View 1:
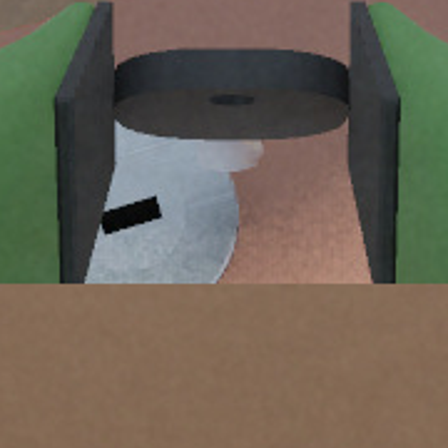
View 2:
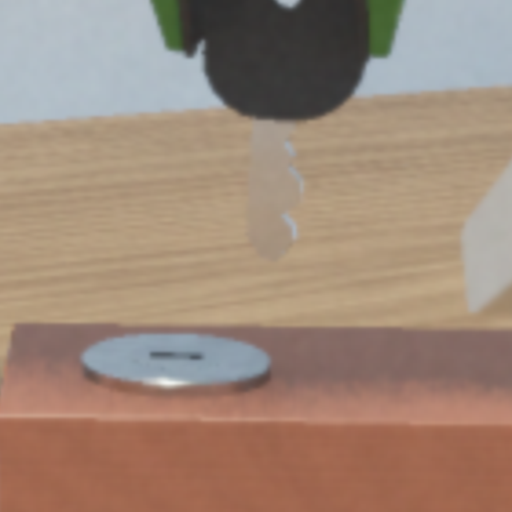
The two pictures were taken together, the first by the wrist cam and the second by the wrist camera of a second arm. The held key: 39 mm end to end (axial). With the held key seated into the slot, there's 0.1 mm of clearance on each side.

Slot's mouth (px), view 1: (130, 215)
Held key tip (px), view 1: (228, 160)
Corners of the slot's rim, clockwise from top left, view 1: (98, 213), (156, 195), (162, 217), (104, 235)
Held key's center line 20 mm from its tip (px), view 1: (230, 118)
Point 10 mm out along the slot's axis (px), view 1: (123, 201)
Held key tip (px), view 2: (271, 258)
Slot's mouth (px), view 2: (176, 356)
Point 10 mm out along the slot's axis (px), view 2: (177, 282)
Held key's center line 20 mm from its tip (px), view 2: (280, 106)
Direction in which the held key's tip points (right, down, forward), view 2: [-0.02, 0.98, 0.22]
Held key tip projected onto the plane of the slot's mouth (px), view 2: (268, 356)
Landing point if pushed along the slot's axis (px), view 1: (230, 181)
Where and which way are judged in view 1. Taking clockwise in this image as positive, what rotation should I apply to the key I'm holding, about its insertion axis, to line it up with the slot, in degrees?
-17°
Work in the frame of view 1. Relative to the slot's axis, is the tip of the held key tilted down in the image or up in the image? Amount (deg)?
0°
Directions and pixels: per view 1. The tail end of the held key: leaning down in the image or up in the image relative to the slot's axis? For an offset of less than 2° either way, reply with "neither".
neither
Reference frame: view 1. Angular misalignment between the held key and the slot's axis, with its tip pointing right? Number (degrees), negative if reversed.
-1
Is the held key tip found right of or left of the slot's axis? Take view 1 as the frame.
Right
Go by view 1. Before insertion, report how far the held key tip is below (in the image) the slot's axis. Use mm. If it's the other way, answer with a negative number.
-3.9
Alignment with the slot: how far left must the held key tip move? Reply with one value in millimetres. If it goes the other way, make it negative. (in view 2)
12.0
